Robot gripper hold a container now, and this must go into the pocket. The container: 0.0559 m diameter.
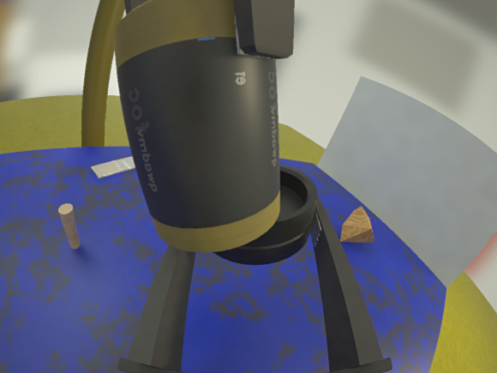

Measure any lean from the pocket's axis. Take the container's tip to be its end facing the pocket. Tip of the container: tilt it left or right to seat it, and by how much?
Left by 3°
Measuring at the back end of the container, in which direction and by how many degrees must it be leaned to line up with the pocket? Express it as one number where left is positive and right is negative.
-3°
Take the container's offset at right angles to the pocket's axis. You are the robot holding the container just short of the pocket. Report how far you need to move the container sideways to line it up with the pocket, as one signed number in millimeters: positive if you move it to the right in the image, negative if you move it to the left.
+19.9 mm
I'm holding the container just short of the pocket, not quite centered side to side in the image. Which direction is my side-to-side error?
Leftward.
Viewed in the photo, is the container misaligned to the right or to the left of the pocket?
Left
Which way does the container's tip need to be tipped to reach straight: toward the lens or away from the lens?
Away from the lens, by 3°.
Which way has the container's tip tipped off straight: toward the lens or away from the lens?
Toward the lens, by 3°.
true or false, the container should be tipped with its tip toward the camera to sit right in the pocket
false
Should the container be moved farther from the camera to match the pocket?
Yes
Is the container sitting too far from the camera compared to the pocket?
No
